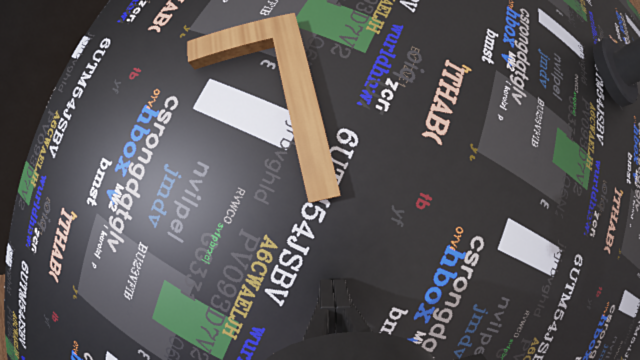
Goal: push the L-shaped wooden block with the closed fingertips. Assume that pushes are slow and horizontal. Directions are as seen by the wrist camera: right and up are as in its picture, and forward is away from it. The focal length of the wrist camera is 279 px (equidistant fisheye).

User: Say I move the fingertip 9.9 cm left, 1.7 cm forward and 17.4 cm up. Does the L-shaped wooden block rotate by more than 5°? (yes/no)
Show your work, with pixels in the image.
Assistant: The push goes from (332, 291) to (200, 42).
In the image, it goes mostly up.
The center of mass is at (275, 78).
The push's line passes left of the center of mass.
Pushing up, left of the center of mass, turns it clockwise.
Answer: yes
